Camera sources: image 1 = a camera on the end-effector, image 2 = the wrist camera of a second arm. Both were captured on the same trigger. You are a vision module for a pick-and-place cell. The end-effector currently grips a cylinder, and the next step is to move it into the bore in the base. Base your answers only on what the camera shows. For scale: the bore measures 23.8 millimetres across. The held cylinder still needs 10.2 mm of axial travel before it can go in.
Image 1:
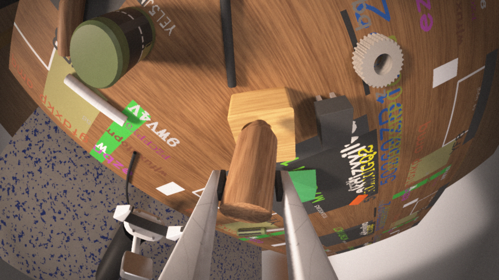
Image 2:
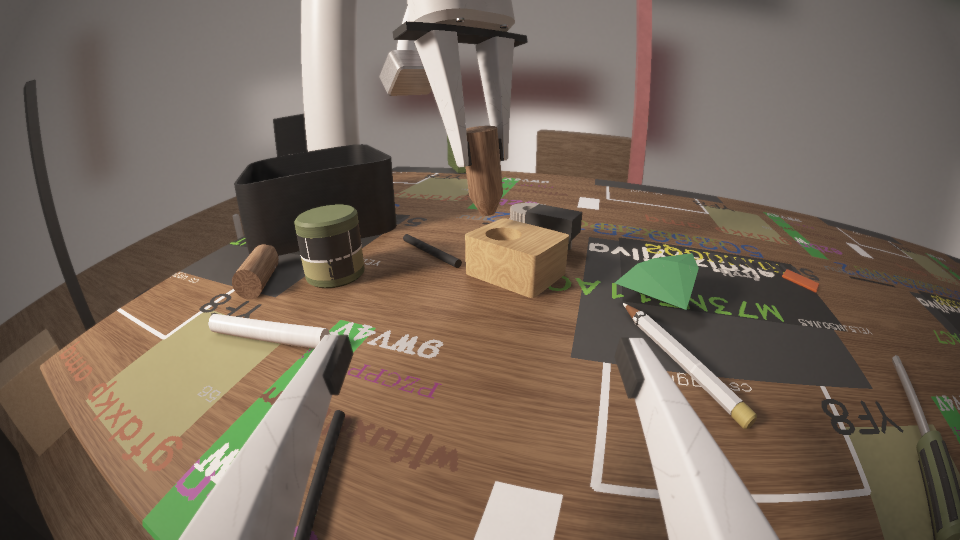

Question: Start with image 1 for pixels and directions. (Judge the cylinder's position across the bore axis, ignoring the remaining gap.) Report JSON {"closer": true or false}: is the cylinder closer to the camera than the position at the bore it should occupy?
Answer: {"closer": true}
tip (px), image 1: [260, 125]
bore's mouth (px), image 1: [257, 133]
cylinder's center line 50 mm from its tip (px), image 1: [247, 199]
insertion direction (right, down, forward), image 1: [0.01, -0.70, 0.71]
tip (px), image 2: [488, 212]
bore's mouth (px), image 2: [503, 233]
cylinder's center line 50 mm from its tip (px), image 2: [480, 140]
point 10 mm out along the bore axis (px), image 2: [503, 219]
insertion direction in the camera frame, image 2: [0.00, 0.89, 0.45]
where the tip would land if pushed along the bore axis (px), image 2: [488, 227]
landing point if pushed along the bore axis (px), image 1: [259, 115]
